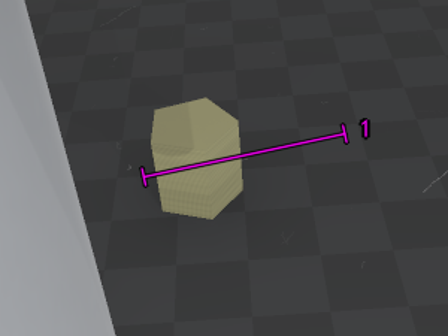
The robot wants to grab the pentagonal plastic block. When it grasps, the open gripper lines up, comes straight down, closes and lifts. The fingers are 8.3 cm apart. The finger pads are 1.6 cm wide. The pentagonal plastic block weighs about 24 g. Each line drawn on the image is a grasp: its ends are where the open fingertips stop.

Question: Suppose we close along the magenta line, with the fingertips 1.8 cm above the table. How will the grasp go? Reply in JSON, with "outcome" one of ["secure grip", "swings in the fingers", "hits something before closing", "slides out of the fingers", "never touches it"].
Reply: {"outcome": "secure grip"}
